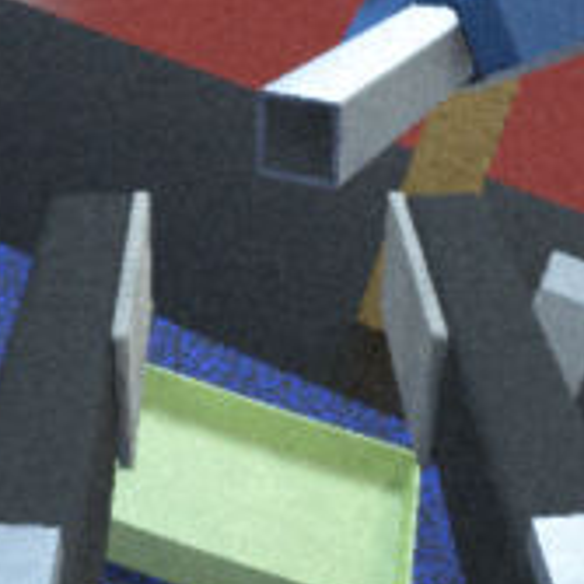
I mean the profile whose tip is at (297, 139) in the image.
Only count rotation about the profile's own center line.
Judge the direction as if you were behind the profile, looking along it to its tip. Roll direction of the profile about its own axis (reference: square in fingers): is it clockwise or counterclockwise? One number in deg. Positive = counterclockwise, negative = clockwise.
26
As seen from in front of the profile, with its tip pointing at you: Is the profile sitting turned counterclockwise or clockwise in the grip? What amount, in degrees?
Clockwise, 26°
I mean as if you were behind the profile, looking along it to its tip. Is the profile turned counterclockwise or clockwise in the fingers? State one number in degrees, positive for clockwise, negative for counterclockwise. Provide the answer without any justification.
-26
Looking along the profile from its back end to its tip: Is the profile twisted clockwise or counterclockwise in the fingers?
Counterclockwise
